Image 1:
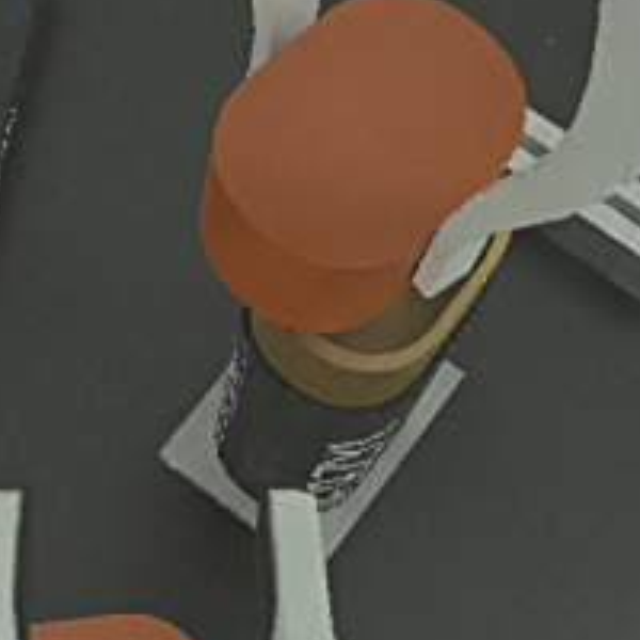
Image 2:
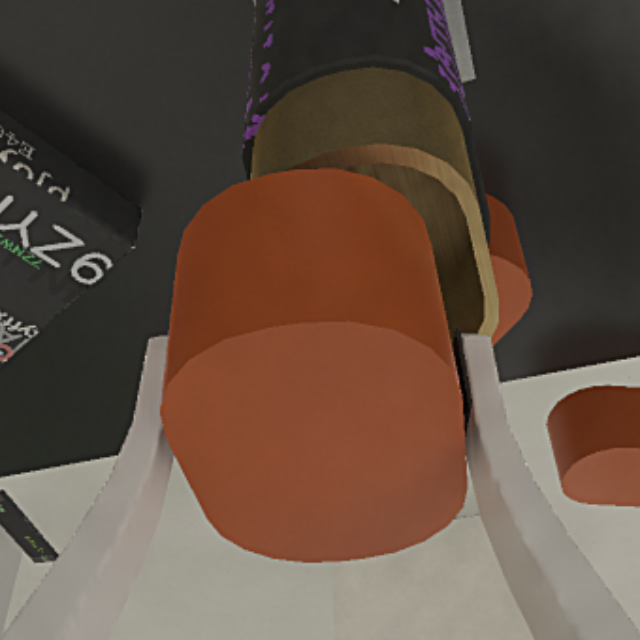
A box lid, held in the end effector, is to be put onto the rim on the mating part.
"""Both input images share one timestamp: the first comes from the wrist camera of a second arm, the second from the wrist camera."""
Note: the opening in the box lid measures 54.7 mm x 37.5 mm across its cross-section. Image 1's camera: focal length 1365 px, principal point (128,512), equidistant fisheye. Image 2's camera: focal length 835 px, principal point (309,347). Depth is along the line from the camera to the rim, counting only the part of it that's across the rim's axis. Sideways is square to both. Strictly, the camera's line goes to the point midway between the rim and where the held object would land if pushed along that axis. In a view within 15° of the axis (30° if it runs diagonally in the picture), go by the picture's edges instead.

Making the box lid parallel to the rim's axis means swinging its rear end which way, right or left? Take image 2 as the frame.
left
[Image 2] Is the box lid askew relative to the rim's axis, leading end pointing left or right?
left
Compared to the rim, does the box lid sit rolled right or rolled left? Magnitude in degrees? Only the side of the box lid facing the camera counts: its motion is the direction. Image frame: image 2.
8 degrees right
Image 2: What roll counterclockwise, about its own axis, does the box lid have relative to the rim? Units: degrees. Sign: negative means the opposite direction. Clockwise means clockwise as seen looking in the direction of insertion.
-8
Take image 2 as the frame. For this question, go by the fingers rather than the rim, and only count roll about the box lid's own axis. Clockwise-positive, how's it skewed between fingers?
-9°
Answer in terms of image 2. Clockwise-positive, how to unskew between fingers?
+9°
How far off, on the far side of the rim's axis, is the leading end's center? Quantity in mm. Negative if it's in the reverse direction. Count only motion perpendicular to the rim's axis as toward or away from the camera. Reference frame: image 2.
+2.7
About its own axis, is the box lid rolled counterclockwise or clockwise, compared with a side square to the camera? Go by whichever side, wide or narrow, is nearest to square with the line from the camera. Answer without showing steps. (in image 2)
counterclockwise
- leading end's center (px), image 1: (343,199)
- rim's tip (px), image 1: (389,240)
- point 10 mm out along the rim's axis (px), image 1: (399,217)
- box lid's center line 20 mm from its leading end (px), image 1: (363,150)
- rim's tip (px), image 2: (378,282)
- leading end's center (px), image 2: (315,311)
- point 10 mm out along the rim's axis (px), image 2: (382,326)
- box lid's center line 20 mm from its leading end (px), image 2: (320,405)
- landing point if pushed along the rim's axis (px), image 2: (315,297)
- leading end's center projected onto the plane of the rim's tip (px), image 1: (341,207)
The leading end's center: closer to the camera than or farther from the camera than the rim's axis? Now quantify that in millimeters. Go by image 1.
3.0 mm farther
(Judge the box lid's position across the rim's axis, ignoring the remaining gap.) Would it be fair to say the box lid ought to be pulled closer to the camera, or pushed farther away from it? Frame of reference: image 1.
pulled
